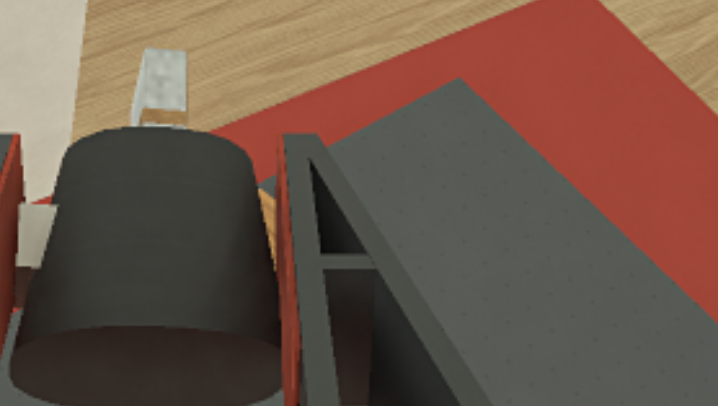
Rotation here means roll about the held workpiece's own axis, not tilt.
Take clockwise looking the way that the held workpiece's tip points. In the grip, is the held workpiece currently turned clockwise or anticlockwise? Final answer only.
clockwise
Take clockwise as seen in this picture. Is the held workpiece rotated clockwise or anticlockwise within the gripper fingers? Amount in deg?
clockwise, 10°
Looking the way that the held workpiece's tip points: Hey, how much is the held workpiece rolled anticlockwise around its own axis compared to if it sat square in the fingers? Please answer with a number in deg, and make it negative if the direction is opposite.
-10
